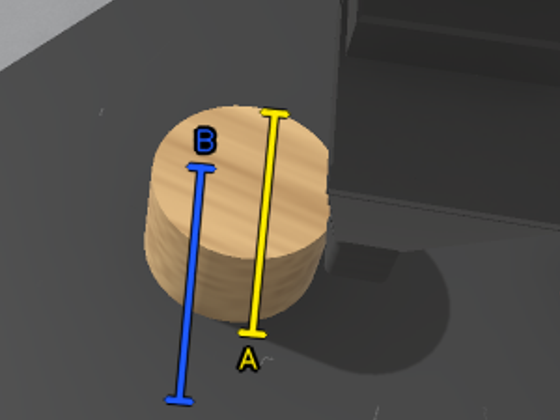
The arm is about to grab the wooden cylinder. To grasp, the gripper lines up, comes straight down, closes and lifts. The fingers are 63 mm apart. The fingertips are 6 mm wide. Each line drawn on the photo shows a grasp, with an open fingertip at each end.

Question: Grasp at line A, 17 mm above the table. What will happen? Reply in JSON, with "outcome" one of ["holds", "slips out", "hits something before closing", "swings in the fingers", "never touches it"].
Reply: {"outcome": "holds"}
